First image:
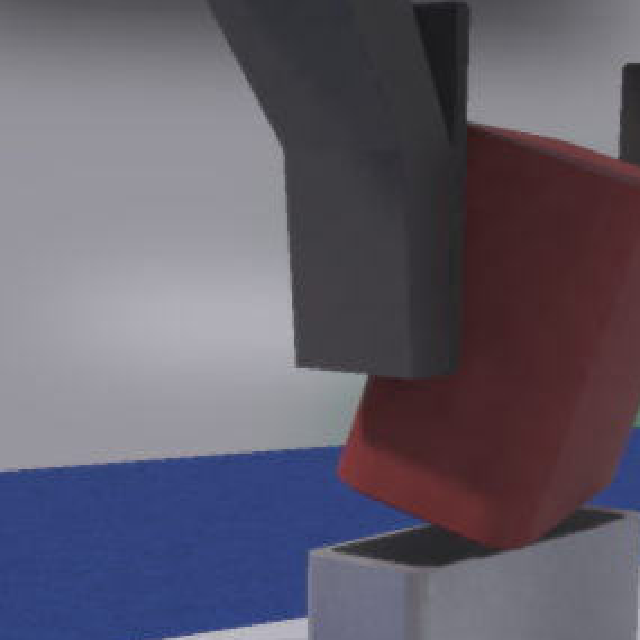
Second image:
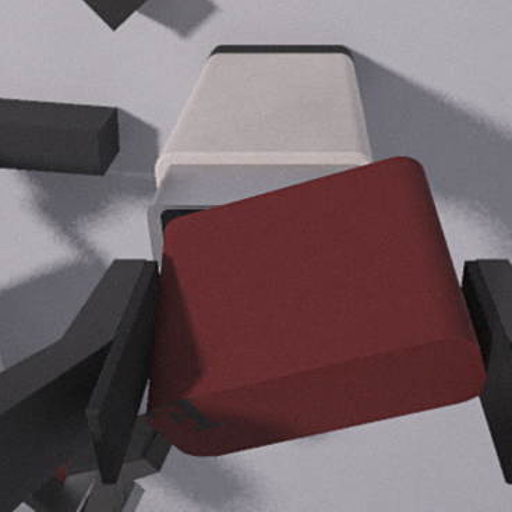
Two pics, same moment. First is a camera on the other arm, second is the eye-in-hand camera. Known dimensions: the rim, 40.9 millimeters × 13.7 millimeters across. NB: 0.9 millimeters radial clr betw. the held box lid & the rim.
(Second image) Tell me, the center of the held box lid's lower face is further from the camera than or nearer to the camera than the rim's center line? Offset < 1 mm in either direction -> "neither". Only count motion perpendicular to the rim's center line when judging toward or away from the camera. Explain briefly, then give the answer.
The second image: leading end at (300, 222), rim at (259, 237)
The first image: leading end at (486, 479), rim at (488, 531)
Let g be the gap along the axis, d the offset away from the second image's camera, and s the offset to the right in the second image
s ≈ 7.1 mm
In the second image it looks -3.5 mm out along the axis: 0.54 g + 0.84 d - 0.05 s = -3.5
In the first image it looks 5.4 mm out along the axis: 0.98 g - 0.12 d + 0.15 s = 5.4
Solving: g = 3.7 mm, d = -6.1 mm
Answer: nearer

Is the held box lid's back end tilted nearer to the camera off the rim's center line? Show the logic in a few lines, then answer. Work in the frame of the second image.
If it were straight, the held box lid would be seen about 31° from end-on
It's seen about 49° from end-on
Its back end leans 49 - 31 = 18° further from the camera, so its leading end points nearer to the camera
Answer: no

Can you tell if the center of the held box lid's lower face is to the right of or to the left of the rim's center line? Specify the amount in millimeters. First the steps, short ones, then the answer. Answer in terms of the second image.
Leading end at (300, 222), rim at (259, 237)
Gap along the axis ≈ 3.7 mm
Pushed straight on, it lands at (300, 211)
Its miss has a component of 38.5 px to the right
Scale that way ≈ 5.43 px/mm
Offset = 38.5 / 5.43 = 7.1 mm
Answer: right, 7.1 mm

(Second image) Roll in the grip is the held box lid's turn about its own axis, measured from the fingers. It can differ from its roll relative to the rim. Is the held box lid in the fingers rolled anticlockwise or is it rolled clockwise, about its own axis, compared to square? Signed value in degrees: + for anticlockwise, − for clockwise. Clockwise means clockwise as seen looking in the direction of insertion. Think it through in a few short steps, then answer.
Across its leading end, its midline runs from (179, 254) to (428, 187)
Square in the fingers, that would run from (167, 230) to (429, 213)
So it's rolled about 17° anticlockwise
Answer: 17

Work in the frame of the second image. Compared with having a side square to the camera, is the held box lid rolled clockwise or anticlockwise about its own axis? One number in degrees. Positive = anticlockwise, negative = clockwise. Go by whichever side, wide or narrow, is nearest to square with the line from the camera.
14

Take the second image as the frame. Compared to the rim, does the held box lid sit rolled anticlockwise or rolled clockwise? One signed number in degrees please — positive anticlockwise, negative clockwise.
18

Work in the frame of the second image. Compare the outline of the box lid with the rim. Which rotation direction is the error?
Counterclockwise

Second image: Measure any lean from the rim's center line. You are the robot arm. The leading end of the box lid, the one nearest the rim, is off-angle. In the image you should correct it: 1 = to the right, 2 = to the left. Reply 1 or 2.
1

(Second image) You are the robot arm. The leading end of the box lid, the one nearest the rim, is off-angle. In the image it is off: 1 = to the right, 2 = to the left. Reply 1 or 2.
2
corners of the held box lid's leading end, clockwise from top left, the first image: (320, 477), (467, 418), (618, 480), (512, 560)
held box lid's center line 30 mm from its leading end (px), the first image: (587, 199)
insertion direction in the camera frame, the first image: [-0.03, 0.98, 0.18]
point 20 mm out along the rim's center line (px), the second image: (250, 305)
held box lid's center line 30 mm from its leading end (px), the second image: (315, 378)
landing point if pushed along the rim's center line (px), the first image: (485, 514)

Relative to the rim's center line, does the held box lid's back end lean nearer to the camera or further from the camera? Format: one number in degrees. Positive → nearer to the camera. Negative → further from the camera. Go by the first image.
6

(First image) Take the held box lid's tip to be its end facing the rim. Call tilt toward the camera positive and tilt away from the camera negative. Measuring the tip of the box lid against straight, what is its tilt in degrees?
-6°
